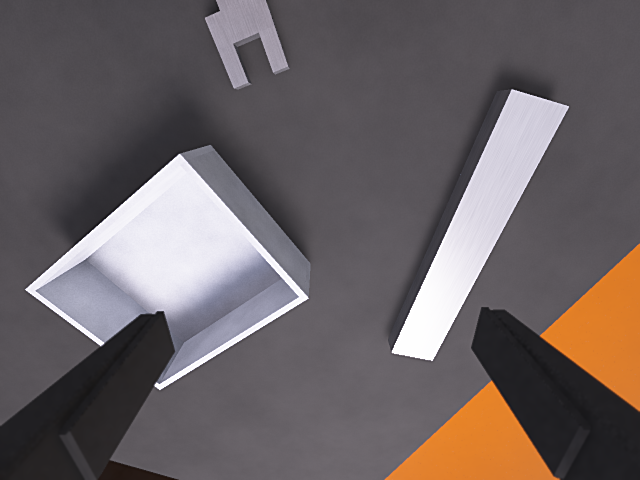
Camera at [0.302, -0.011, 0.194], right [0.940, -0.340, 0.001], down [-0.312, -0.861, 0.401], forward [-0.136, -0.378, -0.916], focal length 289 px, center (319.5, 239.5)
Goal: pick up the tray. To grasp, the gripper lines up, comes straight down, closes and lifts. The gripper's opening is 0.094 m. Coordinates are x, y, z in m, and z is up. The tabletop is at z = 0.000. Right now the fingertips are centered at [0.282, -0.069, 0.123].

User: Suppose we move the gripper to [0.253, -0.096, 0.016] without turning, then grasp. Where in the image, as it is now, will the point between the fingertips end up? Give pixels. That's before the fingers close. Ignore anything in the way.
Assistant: [294, 265]

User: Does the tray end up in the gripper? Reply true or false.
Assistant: true
